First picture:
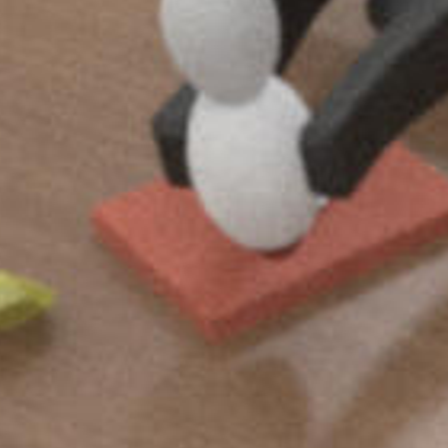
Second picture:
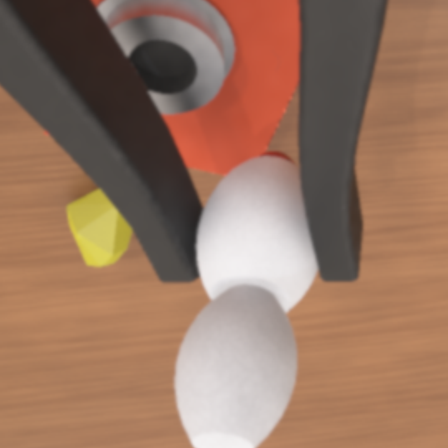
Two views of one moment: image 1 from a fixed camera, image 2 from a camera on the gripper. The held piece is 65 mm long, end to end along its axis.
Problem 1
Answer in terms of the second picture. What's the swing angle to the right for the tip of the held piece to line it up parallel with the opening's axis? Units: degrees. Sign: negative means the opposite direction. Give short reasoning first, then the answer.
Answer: Tip at (276, 163)
50 mm back along its center line: (237, 366)
If it were straight, that would be at (292, 361)
The difference has a component of 54.0 px to the left
At about 5.79 px/mm, that's 54.0 / 5.79 = 9.3 mm
Its back end leans asin(9.3 / 50) = 11° that way, so its tip points to the right
Answer: -11

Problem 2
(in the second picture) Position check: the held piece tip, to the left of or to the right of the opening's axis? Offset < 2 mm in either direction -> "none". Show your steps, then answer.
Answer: Tip at (276, 163), opening at (162, 67)
Gap along the axis ≈ 0.9 mm
Pushed straight in, it lands at (276, 160)
Its miss has a component of 111.1 px to the right
Scale that way ≈ 5.12 px/mm
Offset = 111.1 / 5.12 = 21.7 mm
Answer: right

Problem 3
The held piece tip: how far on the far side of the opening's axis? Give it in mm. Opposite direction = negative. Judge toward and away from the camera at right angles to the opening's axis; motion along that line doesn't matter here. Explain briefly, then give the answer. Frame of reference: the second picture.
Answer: The second picture: tip at (276, 163), opening at (162, 67)
The first picture: tip at (280, 249), opening at (267, 156)
Let g be the gap along the axis, d the offset away from the second picture's camera, and s the offset to the right in the second picture
s ≈ 21.7 mm
In the second picture it looks 16.7 mm out along the axis: 0.61 g + 0.79 d - 0.1 s = 16.7
In the first picture it looks -17.9 mm out along the axis: 0.81 g - 0.45 d - 0.38 s = -17.9
Solving: g = 0.9 mm, d = 23.2 mm
Answer: +23.2

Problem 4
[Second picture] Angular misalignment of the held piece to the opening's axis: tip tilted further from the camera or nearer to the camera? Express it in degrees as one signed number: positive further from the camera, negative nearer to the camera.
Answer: -2

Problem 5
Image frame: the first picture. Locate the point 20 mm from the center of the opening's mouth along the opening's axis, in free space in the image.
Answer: (262, 75)

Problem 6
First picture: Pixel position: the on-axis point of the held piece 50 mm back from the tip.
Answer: (220, 25)

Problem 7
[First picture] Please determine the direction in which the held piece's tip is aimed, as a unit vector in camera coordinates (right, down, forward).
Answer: [0.15, 0.85, 0.50]

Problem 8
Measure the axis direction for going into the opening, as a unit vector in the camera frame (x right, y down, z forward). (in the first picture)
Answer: [-0.03, 0.83, 0.56]

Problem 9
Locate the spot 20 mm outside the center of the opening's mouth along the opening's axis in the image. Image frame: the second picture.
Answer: (158, 141)

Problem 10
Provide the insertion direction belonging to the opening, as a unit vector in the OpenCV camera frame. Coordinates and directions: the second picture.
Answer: [-0.17, -0.78, 0.60]

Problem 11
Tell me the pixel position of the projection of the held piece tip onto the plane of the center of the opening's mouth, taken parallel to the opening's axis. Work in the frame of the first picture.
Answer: (280, 253)
